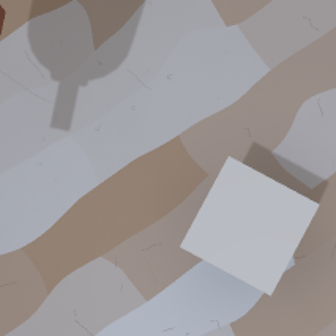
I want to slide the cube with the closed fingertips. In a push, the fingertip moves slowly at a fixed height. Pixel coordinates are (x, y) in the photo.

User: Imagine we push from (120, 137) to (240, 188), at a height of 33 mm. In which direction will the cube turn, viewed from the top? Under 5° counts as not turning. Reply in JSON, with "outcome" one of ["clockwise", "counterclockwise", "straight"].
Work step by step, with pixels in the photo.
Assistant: In the photo, it goes mostly right.
The center of mass is at (253, 229). Projected to the push's height, it's at (250, 226).
The push's line passes above the center of mass.
Pushing right, above the center of mass, turns it clockwise.
Answer: {"outcome": "clockwise"}
